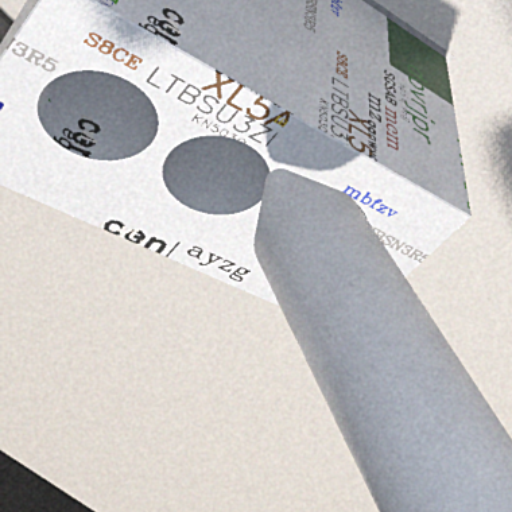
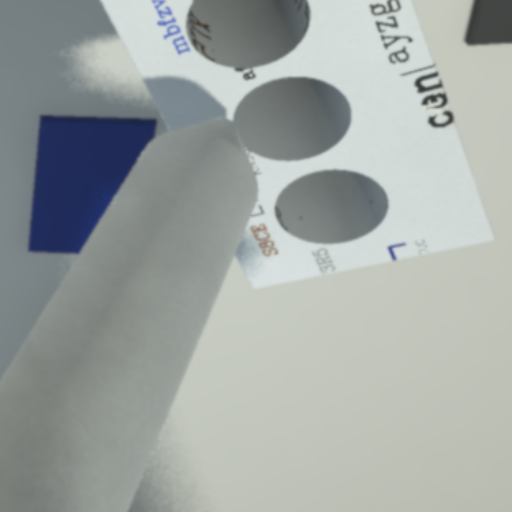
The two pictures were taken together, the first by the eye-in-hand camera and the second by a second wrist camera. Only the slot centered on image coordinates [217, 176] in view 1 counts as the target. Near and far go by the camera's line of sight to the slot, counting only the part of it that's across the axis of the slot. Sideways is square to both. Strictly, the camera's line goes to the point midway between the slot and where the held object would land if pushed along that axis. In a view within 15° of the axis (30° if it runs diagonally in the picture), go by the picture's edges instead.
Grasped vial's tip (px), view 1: [278, 178]
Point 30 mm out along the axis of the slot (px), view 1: [192, 310]
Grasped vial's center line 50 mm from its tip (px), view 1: [402, 398]
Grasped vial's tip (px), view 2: [223, 128]
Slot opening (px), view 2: [291, 120]
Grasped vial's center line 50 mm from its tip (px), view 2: [115, 337]
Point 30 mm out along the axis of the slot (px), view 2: [327, 263]
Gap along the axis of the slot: 5.1 mm
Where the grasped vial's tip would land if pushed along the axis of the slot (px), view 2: [219, 108]
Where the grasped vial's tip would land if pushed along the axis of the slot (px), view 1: [280, 159]
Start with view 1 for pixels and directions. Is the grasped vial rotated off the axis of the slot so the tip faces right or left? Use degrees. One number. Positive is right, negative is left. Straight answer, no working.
-20
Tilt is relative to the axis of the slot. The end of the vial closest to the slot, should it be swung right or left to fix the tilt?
It should be swung right.
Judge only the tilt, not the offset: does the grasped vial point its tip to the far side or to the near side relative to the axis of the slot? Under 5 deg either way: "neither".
Far side
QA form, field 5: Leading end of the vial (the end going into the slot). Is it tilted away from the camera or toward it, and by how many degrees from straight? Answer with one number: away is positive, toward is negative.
7°
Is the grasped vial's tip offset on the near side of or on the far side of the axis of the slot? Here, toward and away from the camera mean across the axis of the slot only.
Near side
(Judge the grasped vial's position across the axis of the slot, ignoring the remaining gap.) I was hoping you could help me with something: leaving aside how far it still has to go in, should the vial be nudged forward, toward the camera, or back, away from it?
back
